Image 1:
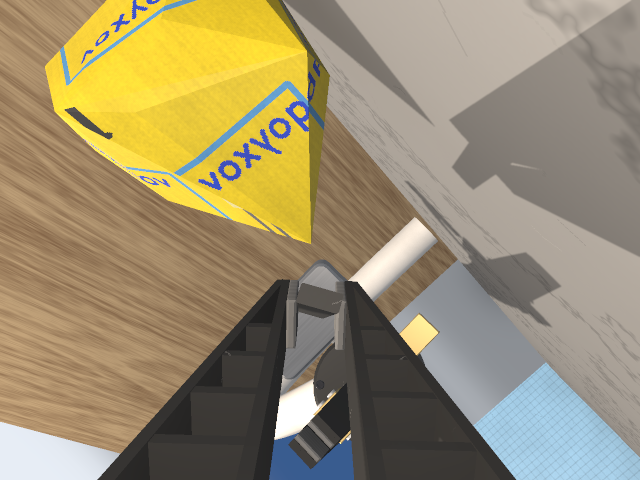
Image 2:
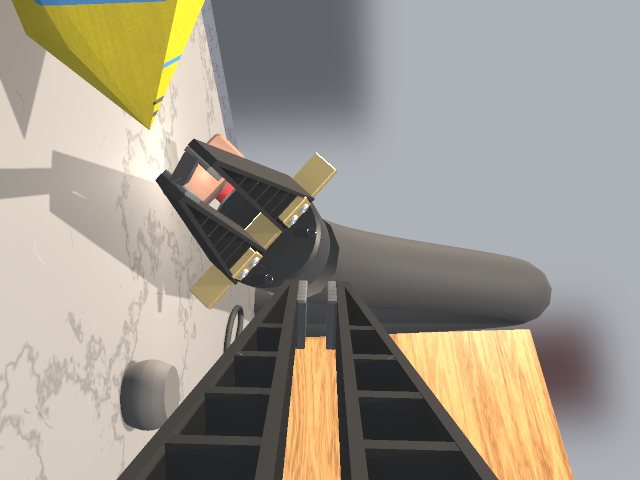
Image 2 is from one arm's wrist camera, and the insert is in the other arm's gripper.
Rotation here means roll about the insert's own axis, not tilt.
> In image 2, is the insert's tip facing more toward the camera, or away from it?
Toward
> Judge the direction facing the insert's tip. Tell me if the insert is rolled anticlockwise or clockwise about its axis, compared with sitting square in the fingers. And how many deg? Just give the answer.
Anticlockwise, 14°
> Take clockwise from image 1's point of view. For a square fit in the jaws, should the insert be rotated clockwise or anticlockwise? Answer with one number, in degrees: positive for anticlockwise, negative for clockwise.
+14
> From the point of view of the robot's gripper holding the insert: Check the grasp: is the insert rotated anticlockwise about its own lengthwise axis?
No
